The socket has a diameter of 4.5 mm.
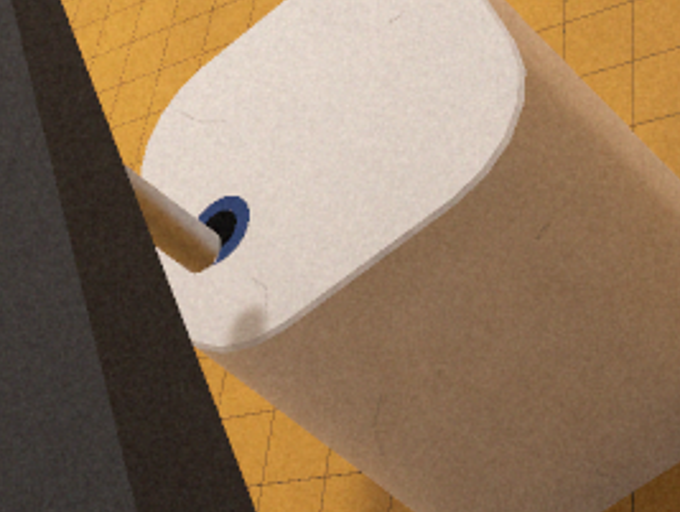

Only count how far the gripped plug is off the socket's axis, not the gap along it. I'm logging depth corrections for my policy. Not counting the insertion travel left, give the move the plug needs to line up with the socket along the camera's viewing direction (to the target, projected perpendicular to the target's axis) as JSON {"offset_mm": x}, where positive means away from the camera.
{"offset_mm": 9}
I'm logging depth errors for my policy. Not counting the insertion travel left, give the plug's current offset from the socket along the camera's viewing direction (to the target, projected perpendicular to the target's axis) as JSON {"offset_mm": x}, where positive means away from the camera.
{"offset_mm": -9}
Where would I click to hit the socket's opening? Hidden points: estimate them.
(218, 230)
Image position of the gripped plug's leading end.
(207, 255)
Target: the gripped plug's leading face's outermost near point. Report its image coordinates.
(215, 262)
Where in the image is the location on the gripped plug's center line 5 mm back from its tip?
(168, 226)
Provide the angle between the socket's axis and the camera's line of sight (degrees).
54
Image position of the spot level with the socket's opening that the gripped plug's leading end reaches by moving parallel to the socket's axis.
(252, 291)
